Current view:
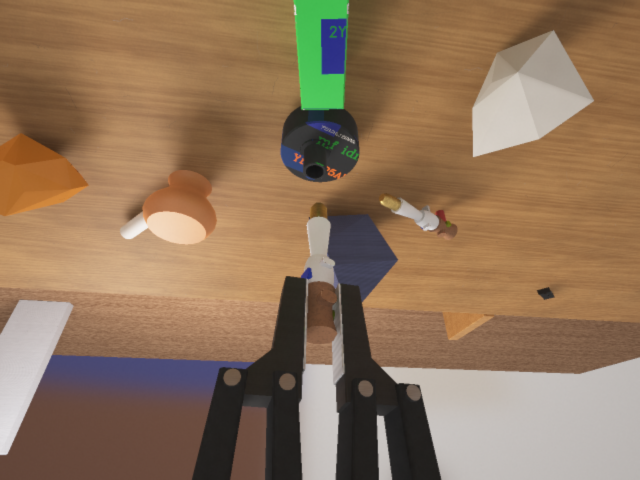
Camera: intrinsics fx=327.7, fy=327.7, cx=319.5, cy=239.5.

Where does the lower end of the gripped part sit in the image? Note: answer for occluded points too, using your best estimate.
(318, 206)
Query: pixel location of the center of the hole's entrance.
(314, 171)
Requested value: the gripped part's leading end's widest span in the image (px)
11 px
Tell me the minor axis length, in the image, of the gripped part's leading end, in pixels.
9 px
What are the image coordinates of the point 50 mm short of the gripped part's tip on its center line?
(318, 290)
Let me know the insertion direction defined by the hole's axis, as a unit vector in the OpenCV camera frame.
[0.00, -0.83, 0.56]
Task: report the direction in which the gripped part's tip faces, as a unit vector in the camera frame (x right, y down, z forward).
[0.00, -0.72, 0.70]
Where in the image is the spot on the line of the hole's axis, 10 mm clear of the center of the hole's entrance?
(314, 186)
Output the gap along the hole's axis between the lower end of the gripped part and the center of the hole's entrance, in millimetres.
21.0 mm
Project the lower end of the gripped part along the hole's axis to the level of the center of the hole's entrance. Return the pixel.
(318, 176)
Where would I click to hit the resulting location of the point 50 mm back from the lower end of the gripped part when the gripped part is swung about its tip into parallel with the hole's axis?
(317, 301)
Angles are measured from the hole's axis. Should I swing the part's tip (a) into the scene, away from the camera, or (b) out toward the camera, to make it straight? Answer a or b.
b
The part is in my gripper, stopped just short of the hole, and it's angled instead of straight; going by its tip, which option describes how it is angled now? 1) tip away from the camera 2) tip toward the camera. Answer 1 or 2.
1
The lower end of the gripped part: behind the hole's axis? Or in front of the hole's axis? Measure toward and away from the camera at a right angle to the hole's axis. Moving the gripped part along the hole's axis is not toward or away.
Behind
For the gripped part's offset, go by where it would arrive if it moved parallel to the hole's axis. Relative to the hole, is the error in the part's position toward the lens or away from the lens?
Away from the lens
